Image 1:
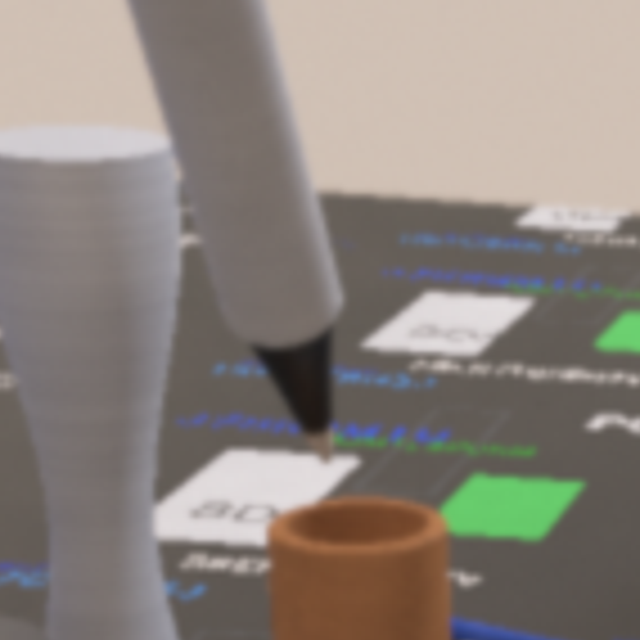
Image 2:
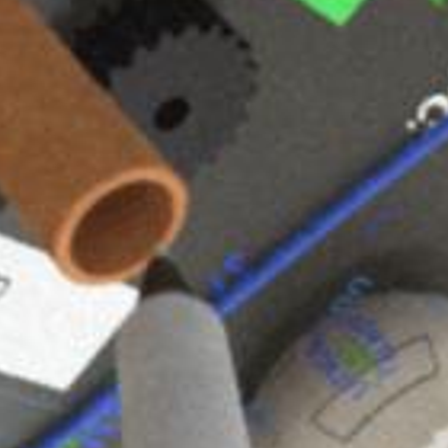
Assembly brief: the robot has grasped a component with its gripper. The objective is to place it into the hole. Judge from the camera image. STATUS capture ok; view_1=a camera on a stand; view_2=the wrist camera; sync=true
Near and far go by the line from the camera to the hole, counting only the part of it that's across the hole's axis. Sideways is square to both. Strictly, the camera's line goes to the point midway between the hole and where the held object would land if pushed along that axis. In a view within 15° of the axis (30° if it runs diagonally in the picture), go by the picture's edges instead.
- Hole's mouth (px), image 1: (357, 523)
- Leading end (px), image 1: (326, 460)
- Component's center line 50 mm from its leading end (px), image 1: (239, 150)
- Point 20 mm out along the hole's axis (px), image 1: (350, 359)
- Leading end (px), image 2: (157, 247)
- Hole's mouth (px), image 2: (122, 229)
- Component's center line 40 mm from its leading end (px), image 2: (179, 400)
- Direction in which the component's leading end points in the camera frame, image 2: [-0.02, -0.24, 0.97]
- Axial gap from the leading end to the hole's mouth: 8.1 mm
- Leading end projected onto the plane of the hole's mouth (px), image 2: (126, 209)
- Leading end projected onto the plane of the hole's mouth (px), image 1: (329, 526)
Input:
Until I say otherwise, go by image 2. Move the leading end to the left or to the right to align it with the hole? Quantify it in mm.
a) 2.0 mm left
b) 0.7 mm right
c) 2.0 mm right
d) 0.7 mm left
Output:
a
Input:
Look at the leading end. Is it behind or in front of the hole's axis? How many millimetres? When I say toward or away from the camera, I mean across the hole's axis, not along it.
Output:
In front, 2.6 mm
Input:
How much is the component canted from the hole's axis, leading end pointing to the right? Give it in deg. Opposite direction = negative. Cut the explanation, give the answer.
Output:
+12
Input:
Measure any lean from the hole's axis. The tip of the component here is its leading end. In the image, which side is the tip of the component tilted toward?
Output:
Right
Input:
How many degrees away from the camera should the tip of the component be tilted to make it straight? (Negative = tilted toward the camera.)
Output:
-32°
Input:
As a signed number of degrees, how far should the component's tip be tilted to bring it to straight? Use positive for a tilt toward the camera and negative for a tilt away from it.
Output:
+32°
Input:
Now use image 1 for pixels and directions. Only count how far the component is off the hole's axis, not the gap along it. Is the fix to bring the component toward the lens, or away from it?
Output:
Away from the lens, 0.9 mm.
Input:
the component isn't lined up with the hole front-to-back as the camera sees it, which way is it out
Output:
forward, toward the camera
